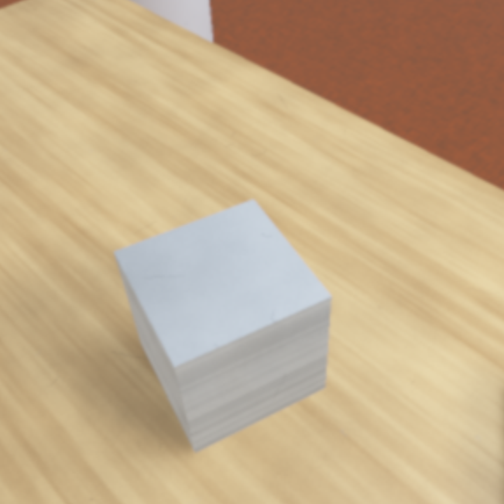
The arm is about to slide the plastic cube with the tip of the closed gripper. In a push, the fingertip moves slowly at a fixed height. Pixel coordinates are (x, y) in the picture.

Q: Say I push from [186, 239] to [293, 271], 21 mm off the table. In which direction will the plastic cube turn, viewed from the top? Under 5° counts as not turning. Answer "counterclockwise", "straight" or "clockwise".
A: clockwise

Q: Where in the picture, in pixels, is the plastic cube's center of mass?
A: [225, 323]

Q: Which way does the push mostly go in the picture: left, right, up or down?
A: right
